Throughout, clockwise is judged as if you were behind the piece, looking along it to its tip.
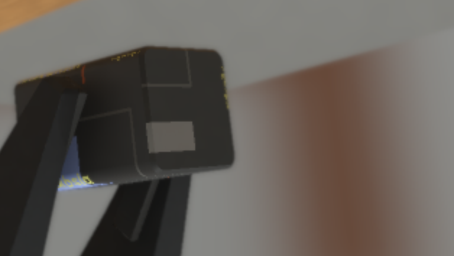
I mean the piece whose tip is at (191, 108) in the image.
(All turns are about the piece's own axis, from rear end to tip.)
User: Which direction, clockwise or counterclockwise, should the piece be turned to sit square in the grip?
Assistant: counterclockwise
